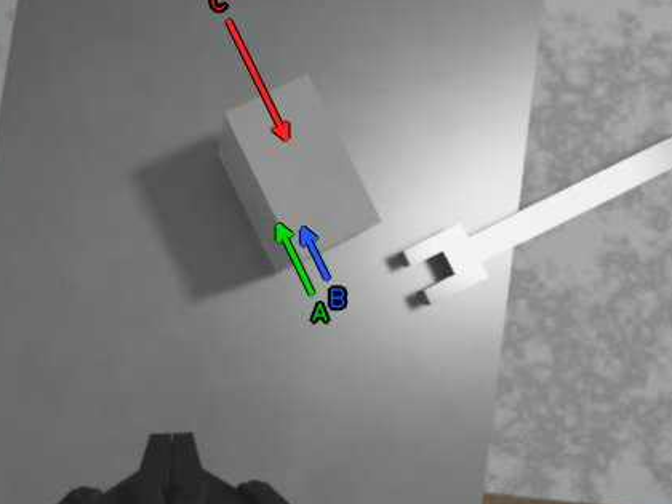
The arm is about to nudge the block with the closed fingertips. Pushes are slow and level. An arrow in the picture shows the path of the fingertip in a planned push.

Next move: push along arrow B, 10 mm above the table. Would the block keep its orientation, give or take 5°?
Yes.
